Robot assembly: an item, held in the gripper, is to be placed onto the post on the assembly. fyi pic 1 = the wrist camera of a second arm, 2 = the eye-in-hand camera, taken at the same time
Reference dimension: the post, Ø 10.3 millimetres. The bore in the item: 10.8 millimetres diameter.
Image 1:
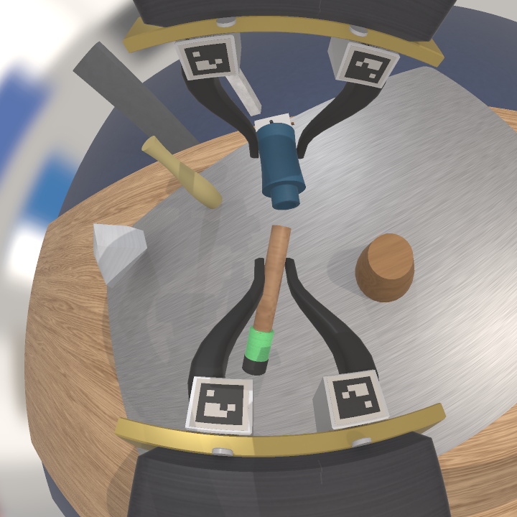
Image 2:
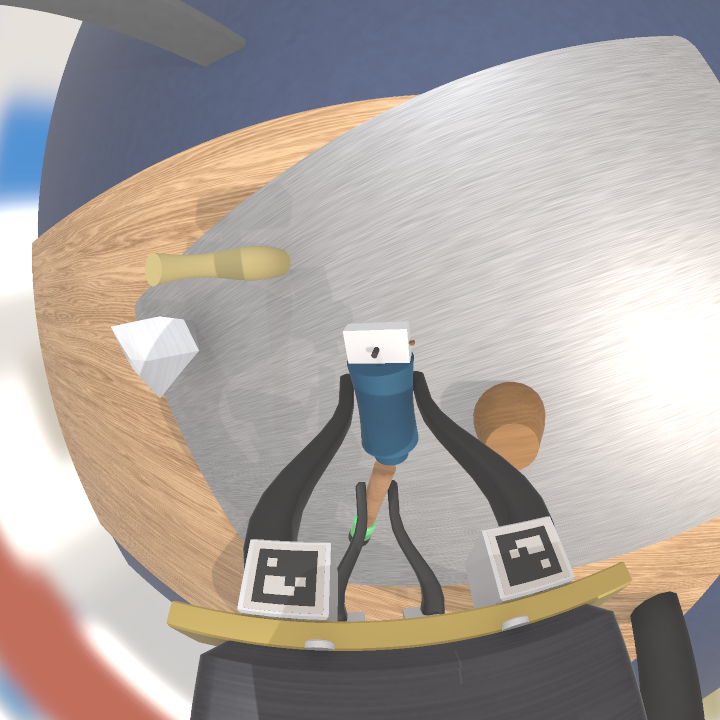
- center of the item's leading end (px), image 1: [286, 205]
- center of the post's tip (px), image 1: [281, 227]
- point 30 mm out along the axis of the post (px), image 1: [290, 174]
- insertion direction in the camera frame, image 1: [-0.18, 0.98, 0.02]
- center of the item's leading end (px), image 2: [391, 453]
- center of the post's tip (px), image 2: [385, 466]
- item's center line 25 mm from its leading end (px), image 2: [386, 407]
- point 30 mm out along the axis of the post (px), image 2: [400, 422]
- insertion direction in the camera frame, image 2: [-0.15, 0.81, 0.57]
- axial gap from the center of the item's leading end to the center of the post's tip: 11.6 mm
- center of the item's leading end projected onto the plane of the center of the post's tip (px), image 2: [386, 469]
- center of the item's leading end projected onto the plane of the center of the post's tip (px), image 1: [282, 226]

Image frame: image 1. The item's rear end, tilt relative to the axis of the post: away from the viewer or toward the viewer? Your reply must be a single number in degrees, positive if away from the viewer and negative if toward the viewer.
7

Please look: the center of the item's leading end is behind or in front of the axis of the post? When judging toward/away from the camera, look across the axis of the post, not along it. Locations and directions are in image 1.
in front

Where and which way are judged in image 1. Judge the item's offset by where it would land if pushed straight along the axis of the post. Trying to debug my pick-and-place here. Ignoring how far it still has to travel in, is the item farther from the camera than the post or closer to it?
Closer

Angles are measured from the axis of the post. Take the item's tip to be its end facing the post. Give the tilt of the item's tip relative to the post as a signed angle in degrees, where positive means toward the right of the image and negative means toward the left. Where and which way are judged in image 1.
+17°

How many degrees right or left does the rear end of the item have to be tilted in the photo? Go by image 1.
17° right.
